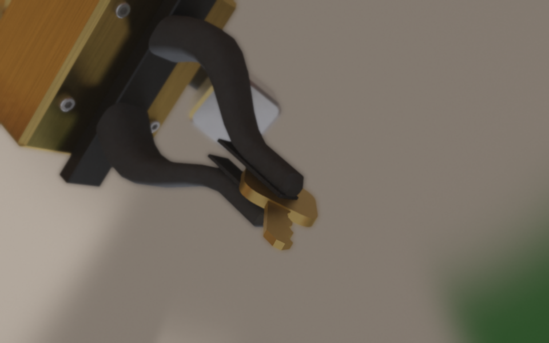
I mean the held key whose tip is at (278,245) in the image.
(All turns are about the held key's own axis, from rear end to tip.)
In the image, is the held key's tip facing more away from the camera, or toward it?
Toward
